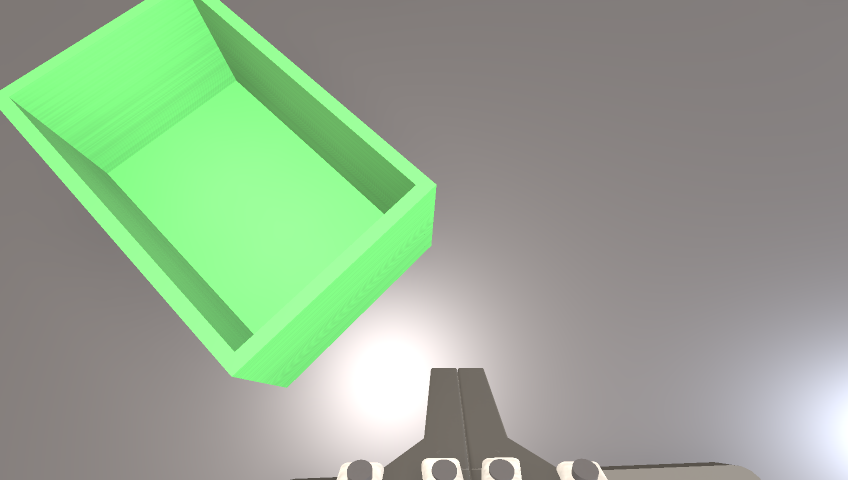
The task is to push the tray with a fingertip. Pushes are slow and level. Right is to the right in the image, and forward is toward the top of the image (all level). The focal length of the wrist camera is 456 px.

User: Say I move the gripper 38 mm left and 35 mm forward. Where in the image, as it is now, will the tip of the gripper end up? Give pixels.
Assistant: (317, 263)

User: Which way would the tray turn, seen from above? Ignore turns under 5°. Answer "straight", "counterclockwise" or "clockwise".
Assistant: straight

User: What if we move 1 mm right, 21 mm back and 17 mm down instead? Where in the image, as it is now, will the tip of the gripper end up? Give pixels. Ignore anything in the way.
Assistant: (456, 477)

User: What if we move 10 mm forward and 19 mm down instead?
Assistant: (450, 363)

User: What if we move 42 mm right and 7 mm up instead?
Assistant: (631, 393)

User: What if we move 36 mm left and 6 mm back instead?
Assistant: (313, 419)

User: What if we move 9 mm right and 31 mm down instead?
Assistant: (477, 398)

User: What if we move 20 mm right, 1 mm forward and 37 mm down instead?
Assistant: (507, 397)
